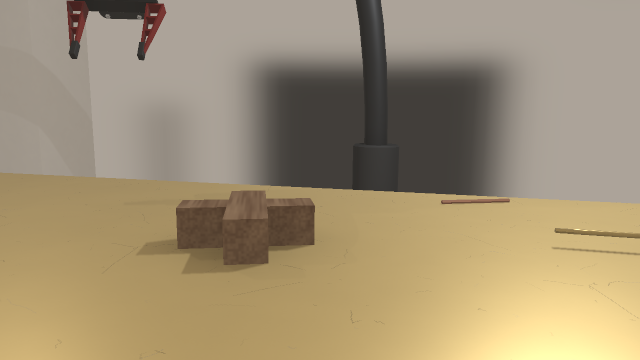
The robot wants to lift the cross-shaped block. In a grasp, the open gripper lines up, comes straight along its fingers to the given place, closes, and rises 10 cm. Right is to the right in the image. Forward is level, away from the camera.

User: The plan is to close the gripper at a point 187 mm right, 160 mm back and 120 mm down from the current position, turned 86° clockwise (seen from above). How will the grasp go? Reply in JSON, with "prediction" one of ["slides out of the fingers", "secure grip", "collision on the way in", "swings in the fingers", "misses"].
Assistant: {"prediction": "collision on the way in"}
